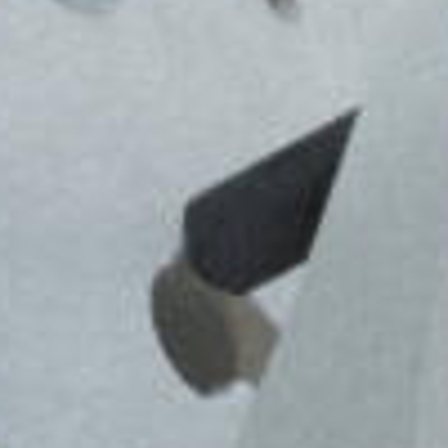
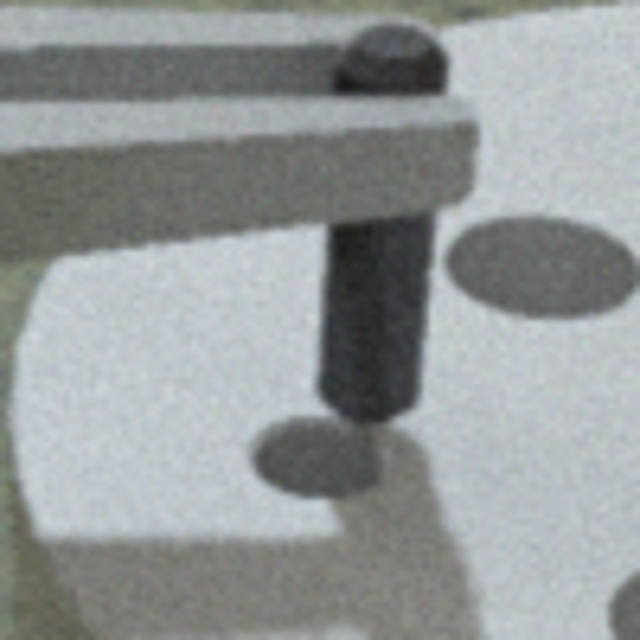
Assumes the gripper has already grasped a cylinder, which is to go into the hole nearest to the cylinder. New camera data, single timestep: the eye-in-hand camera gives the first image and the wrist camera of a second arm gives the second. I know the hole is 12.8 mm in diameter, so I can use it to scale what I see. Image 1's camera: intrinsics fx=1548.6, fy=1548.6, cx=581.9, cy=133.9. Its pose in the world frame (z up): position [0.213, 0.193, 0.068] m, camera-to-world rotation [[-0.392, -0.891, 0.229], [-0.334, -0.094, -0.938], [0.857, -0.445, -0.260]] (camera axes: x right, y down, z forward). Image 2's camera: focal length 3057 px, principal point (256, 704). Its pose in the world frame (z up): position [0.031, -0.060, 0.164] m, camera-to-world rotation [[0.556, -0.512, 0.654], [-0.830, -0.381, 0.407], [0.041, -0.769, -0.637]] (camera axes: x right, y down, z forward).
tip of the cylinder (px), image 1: (204, 253)
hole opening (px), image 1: (202, 333)
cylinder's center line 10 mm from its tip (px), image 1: (289, 208)
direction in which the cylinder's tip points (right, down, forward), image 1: [-0.86, 0.44, 0.26]
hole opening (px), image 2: (318, 457)
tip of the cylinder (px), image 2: (366, 407)
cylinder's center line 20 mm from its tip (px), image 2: (380, 232)
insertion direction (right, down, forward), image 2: [-0.04, 0.77, 0.64]
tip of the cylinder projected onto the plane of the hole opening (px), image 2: (365, 428)
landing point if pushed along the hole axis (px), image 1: (183, 264)
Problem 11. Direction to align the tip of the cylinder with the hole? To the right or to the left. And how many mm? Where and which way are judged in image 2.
left, 4.5 mm
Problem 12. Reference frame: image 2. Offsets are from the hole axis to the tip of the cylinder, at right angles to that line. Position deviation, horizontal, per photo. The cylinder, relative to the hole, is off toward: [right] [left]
Right
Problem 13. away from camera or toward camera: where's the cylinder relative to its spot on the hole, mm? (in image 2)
away from camera, 5.6 mm
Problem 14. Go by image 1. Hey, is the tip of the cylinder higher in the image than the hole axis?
yes
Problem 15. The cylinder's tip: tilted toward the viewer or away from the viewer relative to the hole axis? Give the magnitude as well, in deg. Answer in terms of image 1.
0°
